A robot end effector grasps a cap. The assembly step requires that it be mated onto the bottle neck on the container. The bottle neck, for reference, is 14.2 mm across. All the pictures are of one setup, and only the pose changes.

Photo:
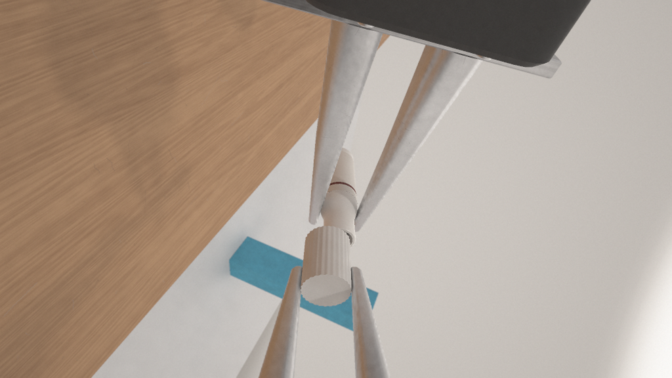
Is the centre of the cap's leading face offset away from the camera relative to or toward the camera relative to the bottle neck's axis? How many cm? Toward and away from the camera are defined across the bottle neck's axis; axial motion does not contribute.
toward, 0.27 cm
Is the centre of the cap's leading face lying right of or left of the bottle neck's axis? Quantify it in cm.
left, 0.51 cm
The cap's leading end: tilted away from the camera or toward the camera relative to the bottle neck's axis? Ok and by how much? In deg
away, 1°
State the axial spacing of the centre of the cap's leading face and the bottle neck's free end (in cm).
0.36 cm

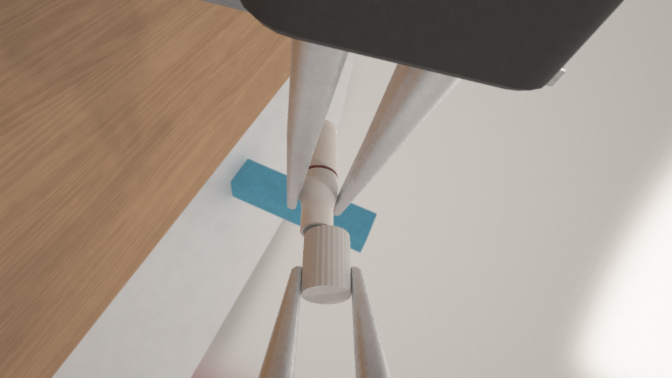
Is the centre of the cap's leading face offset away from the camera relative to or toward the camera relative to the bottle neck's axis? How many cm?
toward, 0.07 cm
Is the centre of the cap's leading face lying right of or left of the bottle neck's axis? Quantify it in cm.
right, 0.44 cm
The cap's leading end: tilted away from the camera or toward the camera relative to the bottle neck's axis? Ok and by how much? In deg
toward, 2°
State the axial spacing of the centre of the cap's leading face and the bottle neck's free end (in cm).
0.27 cm

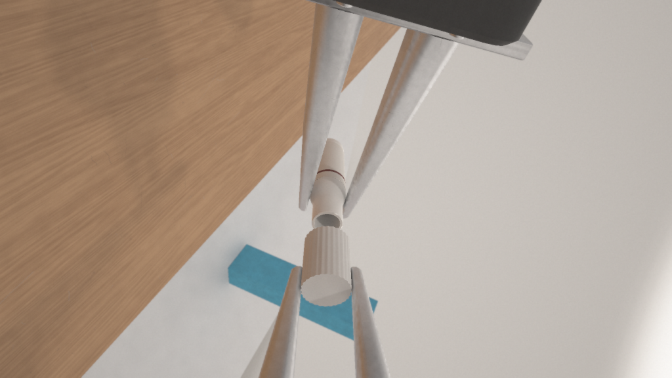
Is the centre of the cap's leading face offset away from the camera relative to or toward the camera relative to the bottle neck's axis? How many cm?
0.00 cm
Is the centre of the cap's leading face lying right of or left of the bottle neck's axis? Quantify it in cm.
0.00 cm
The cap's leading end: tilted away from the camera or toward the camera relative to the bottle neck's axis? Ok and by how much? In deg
0°
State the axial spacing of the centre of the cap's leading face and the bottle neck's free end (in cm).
1.18 cm

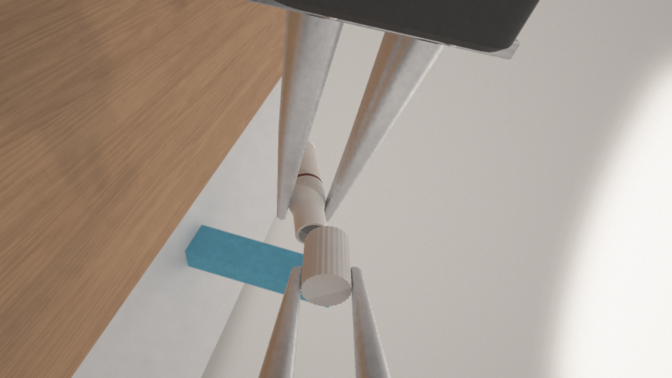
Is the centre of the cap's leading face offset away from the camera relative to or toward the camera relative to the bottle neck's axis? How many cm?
away, 0.18 cm
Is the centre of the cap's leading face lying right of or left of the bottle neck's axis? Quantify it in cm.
right, 0.58 cm
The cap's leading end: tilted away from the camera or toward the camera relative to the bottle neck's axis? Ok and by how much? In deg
away, 6°
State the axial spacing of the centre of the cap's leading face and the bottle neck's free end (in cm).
0.44 cm

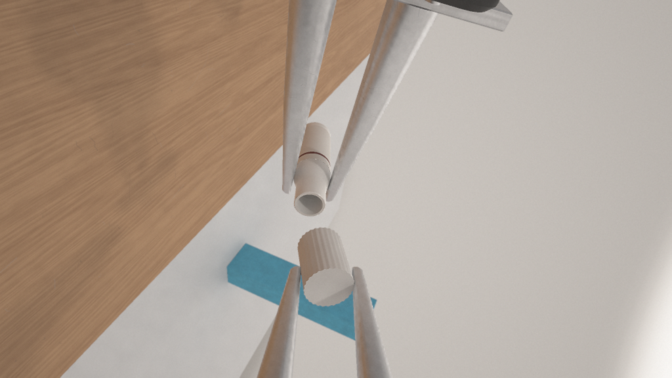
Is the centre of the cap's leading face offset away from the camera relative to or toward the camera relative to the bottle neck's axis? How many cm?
away, 0.97 cm
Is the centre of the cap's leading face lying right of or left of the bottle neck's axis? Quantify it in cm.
right, 0.53 cm
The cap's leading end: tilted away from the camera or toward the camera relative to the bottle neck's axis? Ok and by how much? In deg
away, 8°
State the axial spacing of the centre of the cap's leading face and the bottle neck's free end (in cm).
1.52 cm

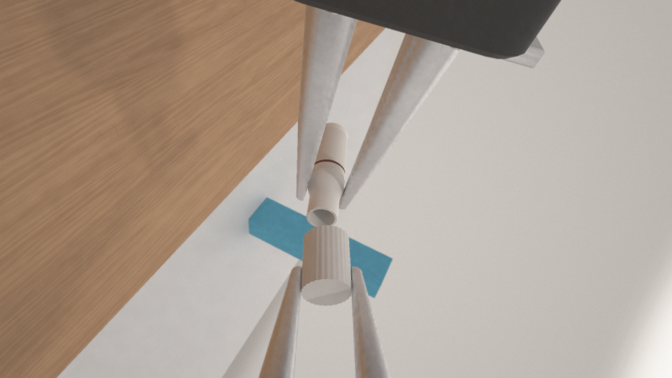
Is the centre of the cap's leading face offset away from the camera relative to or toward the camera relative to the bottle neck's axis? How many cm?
toward, 0.09 cm
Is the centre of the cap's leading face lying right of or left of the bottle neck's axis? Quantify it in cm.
right, 0.29 cm
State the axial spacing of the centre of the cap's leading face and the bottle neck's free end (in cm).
1.25 cm

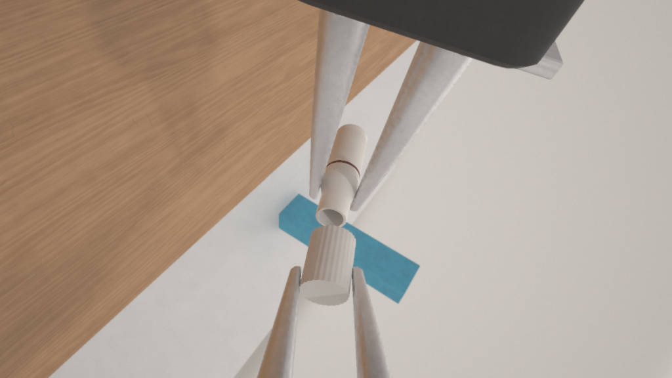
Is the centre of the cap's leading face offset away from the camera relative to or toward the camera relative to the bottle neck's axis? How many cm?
toward, 0.23 cm
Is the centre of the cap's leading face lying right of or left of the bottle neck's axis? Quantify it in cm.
right, 0.32 cm
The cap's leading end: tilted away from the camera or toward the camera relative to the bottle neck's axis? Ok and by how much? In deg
toward, 2°
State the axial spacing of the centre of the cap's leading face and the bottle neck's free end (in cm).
1.30 cm

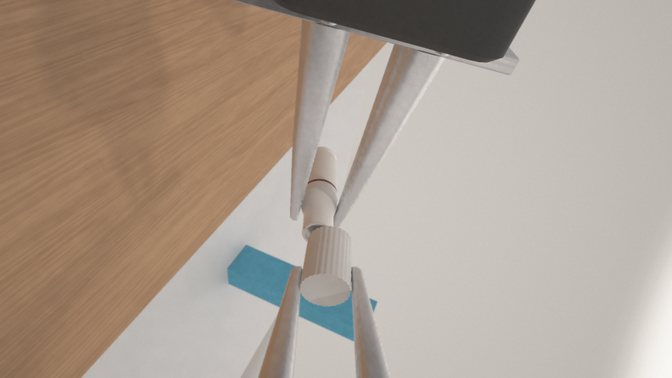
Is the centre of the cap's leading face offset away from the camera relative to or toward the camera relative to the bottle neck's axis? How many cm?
toward, 0.42 cm
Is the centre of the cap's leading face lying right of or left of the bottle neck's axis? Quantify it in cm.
right, 0.55 cm
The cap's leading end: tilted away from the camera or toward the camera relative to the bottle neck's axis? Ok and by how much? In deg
0°
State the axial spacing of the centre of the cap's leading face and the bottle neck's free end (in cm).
0.91 cm
